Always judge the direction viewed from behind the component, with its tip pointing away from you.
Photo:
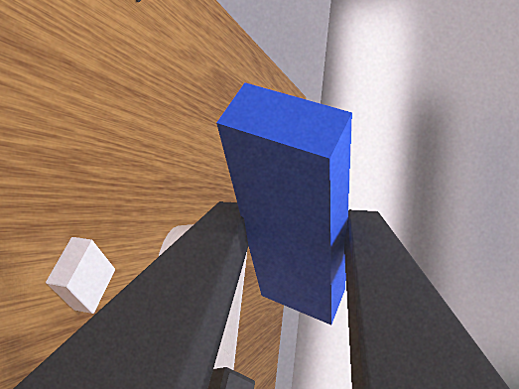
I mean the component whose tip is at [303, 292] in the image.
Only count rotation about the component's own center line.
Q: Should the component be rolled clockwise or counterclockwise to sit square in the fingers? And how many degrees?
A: 20° counterclockwise
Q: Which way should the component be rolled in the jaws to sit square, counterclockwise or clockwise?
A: counterclockwise
